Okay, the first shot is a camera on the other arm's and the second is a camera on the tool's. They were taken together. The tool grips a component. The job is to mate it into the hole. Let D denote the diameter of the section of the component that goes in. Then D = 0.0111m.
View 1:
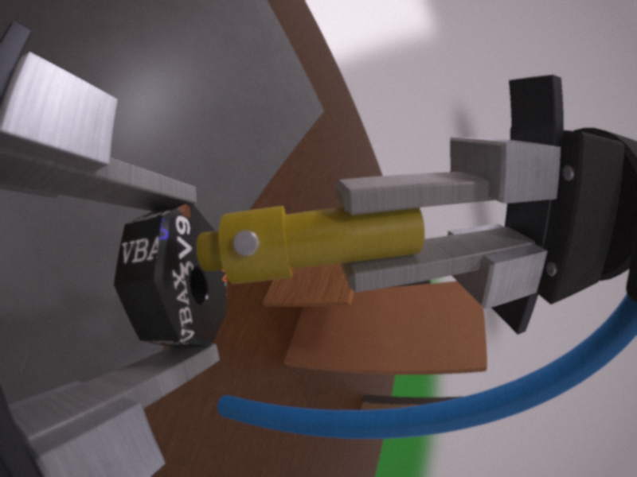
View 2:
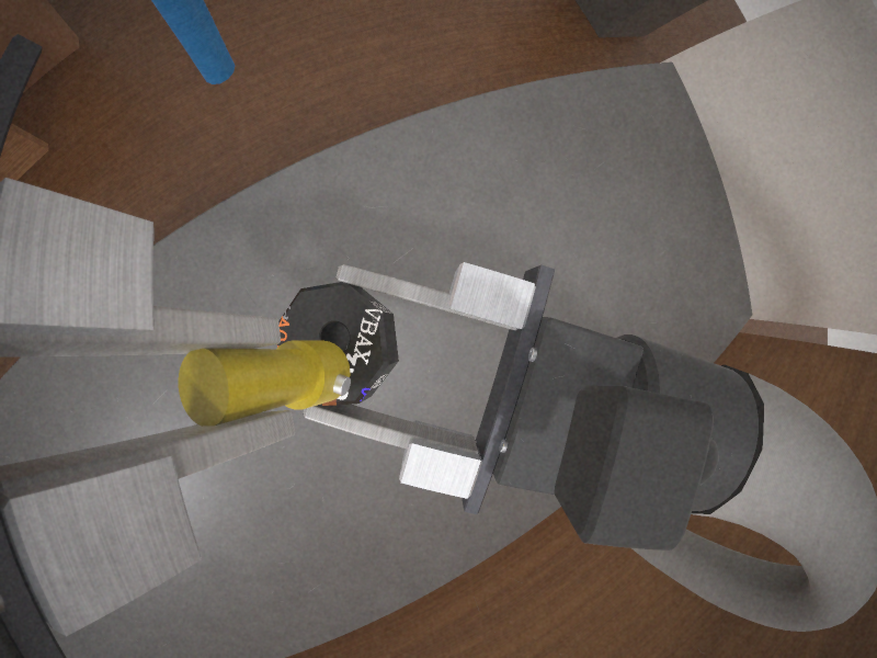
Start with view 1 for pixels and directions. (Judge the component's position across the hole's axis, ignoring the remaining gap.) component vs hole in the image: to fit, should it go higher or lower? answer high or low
low
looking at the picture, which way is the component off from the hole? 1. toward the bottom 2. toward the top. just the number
2
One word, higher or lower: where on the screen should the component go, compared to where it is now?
lower
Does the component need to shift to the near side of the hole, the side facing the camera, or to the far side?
far
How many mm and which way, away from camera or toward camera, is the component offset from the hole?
4.8 mm toward the camera.
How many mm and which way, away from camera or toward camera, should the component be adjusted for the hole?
4.8 mm away from the camera.
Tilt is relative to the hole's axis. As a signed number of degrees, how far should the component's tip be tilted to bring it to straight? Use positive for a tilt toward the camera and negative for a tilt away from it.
-5°
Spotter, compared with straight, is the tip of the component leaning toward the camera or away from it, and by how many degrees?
Toward the camera, 5°
